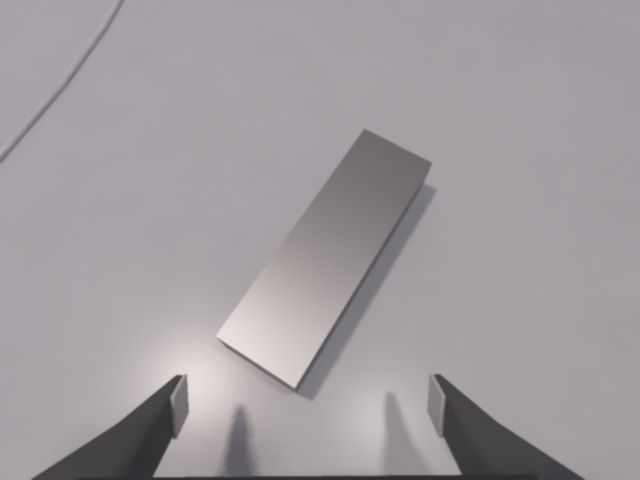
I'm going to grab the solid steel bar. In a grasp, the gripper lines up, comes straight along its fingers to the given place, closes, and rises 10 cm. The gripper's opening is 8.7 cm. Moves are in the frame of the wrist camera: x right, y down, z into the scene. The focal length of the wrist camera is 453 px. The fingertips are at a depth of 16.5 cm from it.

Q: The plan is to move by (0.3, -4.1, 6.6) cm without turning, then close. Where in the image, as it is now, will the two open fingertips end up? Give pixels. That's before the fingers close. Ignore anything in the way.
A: (232, 269) and (403, 269)

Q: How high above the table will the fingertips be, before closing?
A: 0.5 cm

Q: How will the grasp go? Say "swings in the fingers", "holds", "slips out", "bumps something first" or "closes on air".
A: swings in the fingers

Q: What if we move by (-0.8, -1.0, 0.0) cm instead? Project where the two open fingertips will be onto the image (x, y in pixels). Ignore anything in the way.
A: (166, 364) and (406, 364)

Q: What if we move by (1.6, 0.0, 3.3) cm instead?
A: (246, 367) and (446, 367)

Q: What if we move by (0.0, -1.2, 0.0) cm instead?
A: (188, 360) and (428, 360)

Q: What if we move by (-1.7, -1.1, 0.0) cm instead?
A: (140, 363) and (380, 363)

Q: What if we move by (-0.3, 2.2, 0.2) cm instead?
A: (181, 450) and (418, 449)

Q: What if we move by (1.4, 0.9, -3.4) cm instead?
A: (202, 466) and (503, 464)

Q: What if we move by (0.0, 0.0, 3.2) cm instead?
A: (209, 368) and (410, 367)
